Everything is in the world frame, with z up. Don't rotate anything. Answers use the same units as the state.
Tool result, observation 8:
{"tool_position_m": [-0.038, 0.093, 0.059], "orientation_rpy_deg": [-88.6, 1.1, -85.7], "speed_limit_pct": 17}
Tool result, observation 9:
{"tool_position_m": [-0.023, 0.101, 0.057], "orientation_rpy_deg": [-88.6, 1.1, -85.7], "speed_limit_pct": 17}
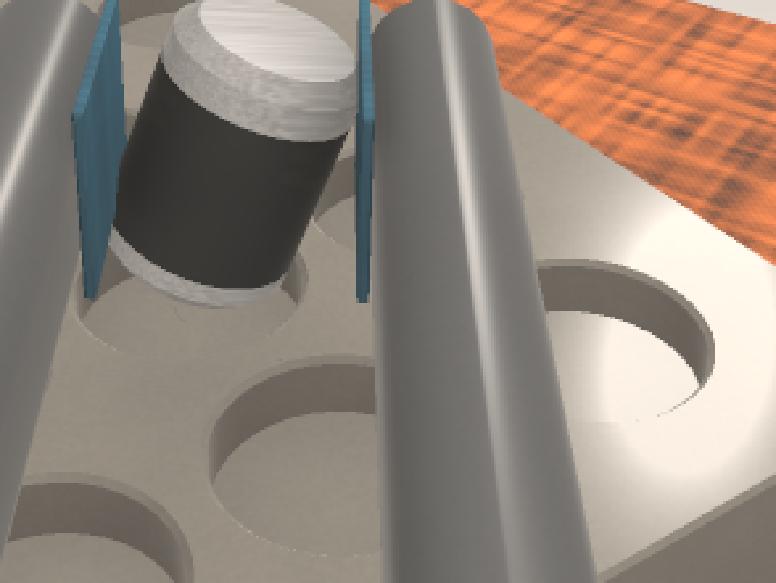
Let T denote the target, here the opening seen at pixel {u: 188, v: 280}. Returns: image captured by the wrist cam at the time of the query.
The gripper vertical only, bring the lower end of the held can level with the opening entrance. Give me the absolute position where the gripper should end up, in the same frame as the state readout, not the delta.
[-0.023, 0.101, 0.043]

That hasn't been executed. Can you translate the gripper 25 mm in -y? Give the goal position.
[-0.023, 0.076, 0.057]
